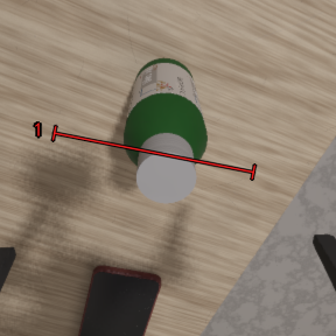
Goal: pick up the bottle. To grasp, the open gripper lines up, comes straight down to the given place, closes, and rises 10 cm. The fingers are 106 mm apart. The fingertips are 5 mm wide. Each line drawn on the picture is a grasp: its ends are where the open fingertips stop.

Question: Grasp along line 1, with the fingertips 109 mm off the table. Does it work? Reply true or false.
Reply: true
